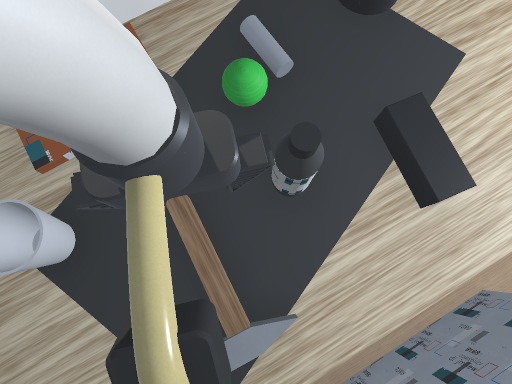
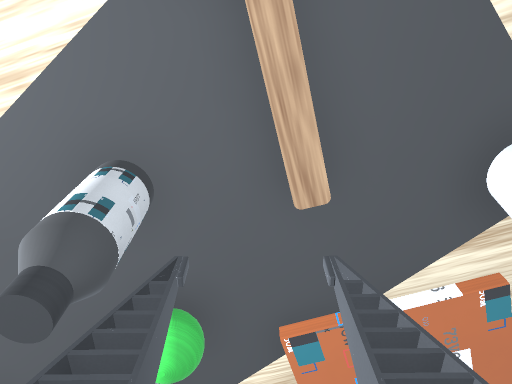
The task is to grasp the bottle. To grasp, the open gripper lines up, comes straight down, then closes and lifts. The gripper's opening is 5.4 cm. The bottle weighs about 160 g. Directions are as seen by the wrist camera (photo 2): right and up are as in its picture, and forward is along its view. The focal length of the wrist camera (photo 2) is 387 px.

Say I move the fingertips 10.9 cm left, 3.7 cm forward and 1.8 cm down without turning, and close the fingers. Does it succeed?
Yes.

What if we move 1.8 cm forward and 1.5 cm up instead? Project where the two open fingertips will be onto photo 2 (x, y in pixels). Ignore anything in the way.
(195, 220) and (316, 220)

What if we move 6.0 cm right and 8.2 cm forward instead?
(309, 237) and (397, 236)
